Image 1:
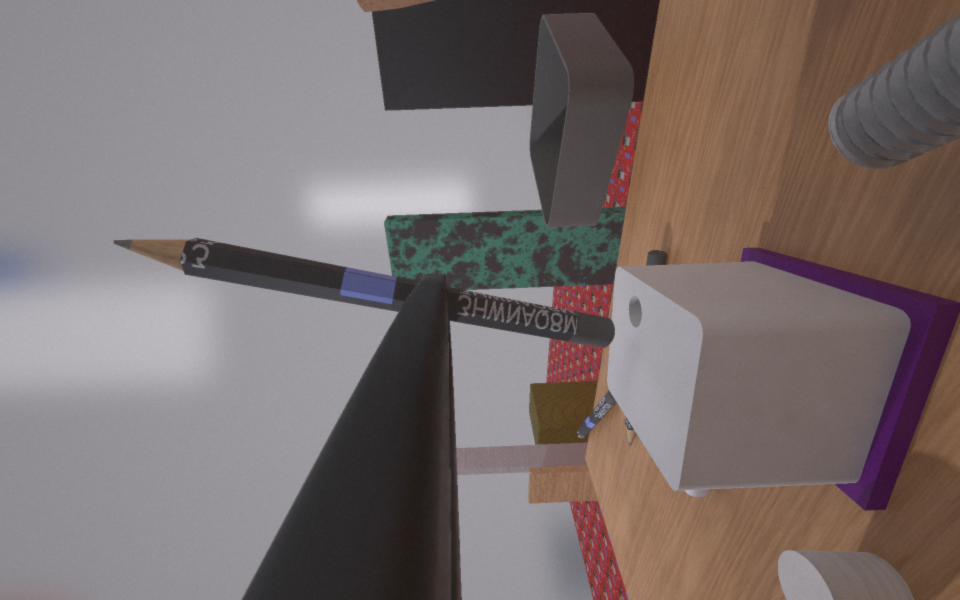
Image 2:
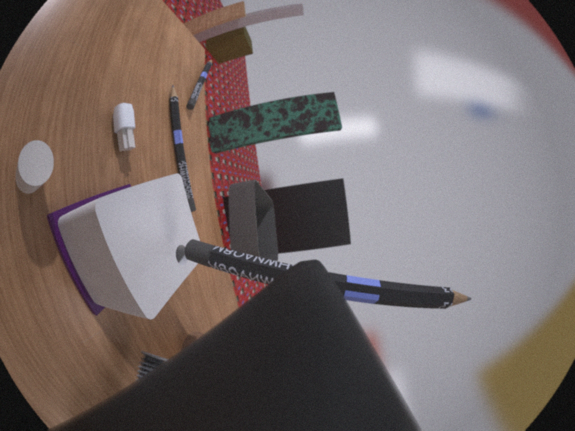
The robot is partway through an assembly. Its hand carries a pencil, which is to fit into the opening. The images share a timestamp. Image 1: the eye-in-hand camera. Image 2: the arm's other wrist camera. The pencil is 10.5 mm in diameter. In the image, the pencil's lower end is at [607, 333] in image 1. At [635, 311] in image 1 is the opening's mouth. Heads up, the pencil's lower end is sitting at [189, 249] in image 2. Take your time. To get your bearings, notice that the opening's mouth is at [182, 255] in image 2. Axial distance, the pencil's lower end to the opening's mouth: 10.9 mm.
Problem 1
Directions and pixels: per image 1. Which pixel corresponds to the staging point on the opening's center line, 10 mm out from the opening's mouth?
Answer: [606, 312]
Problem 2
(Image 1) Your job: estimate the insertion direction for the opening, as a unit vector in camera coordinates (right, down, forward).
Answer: [1.00, -0.04, 0.01]
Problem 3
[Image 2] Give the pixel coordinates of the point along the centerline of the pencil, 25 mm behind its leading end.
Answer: [234, 263]
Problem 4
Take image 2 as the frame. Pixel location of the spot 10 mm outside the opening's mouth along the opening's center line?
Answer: [196, 254]
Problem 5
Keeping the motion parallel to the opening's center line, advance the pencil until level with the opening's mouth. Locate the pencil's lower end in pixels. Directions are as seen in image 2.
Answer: [173, 250]
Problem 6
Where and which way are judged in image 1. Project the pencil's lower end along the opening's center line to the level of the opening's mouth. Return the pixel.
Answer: [639, 331]
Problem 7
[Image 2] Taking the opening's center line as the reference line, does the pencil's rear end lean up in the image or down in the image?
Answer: Down
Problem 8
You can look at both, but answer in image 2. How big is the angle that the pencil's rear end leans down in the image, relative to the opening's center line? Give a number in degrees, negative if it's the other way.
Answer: +18.3
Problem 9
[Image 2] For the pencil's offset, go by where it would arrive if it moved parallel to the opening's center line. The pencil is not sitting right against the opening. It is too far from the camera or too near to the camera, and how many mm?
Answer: Too near to the camera, by 7.0 mm.
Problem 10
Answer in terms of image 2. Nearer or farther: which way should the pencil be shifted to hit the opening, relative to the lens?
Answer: Farther
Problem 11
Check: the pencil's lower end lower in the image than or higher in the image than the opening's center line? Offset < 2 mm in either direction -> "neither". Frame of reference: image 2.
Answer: Higher
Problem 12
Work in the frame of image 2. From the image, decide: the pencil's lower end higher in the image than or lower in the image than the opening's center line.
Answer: Higher
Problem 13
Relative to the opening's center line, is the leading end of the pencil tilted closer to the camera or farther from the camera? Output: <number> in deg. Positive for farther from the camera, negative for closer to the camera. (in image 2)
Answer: +0.5
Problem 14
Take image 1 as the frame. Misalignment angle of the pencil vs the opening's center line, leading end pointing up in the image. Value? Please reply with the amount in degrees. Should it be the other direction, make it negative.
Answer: -11.7
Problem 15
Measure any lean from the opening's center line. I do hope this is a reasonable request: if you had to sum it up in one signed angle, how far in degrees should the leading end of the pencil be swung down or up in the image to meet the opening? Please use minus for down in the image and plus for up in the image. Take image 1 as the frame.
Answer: +11.7°
